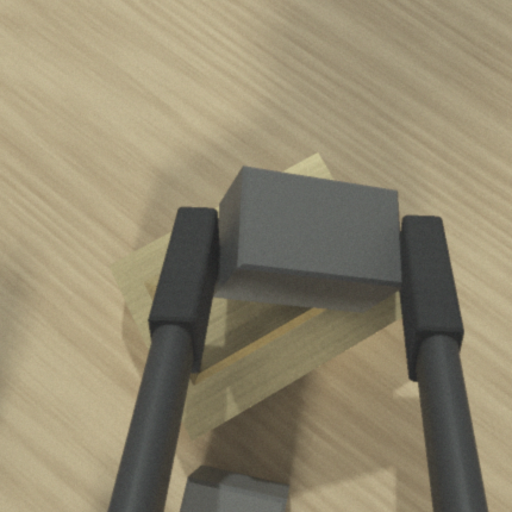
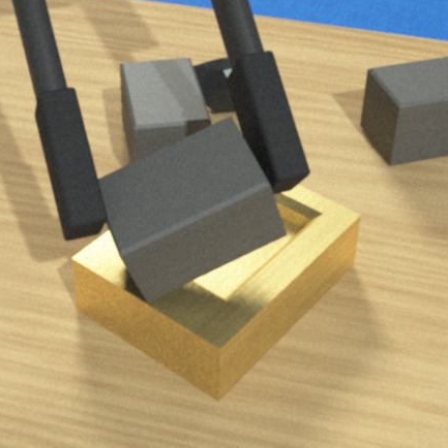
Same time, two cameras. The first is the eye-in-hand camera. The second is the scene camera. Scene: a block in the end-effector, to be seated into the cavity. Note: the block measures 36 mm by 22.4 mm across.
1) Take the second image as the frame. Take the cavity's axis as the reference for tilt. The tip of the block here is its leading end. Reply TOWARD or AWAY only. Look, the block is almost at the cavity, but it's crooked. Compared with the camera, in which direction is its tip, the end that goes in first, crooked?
AWAY

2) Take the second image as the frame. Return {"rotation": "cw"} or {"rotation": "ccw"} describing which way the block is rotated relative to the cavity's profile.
{"rotation": "cw"}

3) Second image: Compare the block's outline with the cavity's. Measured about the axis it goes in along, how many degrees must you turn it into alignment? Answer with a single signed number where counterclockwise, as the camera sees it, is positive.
+31.4 degrees

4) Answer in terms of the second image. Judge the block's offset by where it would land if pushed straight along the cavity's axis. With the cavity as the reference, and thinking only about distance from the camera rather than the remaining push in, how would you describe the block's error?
Closer to the camera than the target

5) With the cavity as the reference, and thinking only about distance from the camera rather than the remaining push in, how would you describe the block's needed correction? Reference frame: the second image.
Further from the camera

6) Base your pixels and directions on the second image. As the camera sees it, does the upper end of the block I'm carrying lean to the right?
No

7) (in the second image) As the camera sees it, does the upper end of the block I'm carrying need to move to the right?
Yes

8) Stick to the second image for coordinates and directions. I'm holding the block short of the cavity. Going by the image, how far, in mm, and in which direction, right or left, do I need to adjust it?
7.8 mm, right

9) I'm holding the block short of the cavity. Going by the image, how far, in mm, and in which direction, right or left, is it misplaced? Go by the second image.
7.8 mm, left

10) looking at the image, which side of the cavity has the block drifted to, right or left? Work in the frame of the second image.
left
